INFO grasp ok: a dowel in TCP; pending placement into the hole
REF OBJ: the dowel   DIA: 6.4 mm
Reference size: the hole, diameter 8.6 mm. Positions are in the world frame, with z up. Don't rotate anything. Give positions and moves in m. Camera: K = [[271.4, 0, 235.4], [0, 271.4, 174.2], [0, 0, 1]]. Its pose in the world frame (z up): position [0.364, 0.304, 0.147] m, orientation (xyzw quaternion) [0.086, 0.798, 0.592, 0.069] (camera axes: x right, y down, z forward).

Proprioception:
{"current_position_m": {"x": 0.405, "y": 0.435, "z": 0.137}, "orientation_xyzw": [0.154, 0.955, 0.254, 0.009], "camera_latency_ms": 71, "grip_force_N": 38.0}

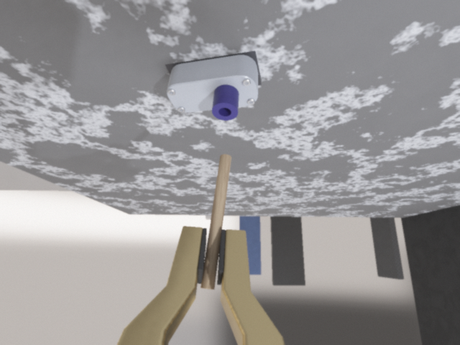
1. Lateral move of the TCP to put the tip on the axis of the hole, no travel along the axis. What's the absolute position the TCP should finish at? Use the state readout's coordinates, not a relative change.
{"x": 0.411, "y": 0.445, "z": 0.139}

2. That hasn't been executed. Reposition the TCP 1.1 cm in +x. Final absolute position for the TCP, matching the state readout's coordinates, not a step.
{"x": 0.416, "y": 0.435, "z": 0.137}
